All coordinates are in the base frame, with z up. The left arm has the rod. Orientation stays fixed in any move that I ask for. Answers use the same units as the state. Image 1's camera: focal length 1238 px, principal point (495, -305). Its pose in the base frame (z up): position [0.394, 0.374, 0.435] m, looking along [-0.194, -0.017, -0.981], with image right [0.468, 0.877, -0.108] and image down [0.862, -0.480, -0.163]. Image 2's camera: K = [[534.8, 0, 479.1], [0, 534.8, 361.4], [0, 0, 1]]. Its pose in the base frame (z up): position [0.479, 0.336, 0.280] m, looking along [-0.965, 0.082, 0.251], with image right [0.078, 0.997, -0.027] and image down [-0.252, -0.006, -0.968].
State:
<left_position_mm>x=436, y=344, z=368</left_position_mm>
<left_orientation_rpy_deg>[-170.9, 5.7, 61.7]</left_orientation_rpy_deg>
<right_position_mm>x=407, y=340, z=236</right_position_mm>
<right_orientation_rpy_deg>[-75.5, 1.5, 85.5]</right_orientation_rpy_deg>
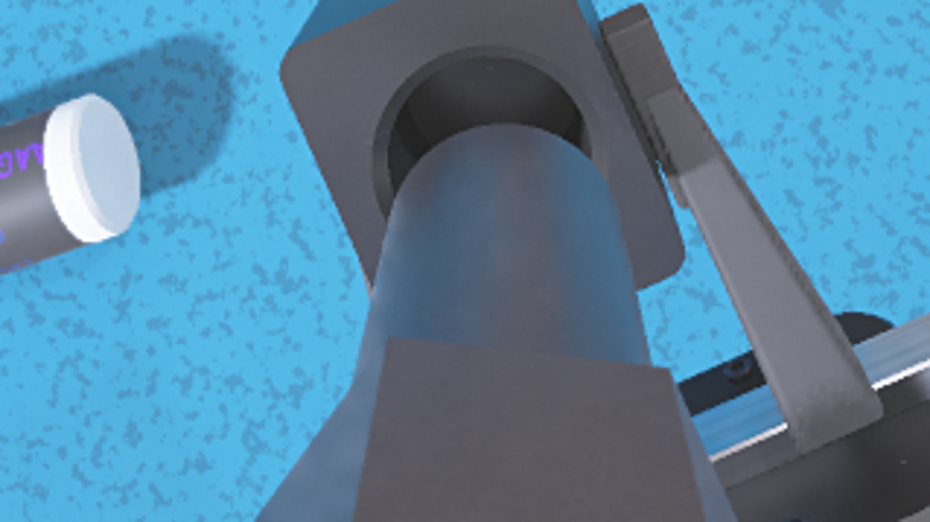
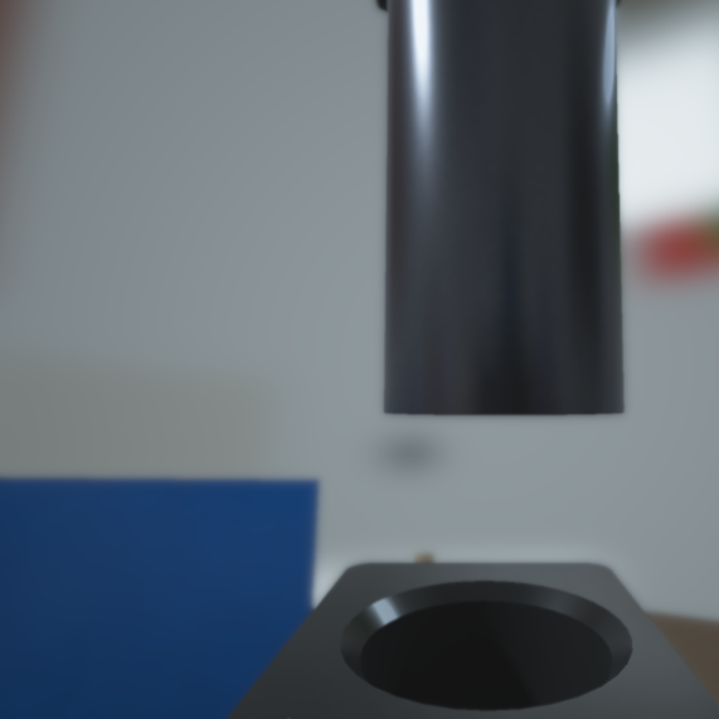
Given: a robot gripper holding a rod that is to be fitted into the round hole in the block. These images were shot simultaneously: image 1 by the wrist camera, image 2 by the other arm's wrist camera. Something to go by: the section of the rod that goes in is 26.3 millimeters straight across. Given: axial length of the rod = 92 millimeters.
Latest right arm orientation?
[-75.5, 1.5, 85.5]
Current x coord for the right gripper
407
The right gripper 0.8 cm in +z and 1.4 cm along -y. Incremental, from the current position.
x=0, y=-14, z=8
